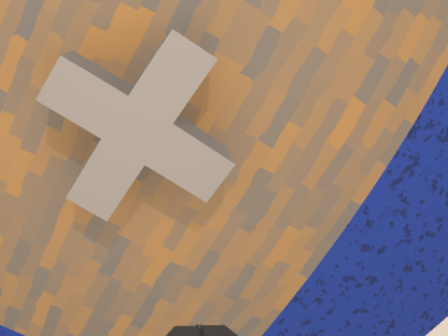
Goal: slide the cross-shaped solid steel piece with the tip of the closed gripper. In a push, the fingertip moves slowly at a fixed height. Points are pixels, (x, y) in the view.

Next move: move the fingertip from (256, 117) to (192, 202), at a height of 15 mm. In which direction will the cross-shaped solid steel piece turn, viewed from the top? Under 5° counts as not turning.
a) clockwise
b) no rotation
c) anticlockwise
a
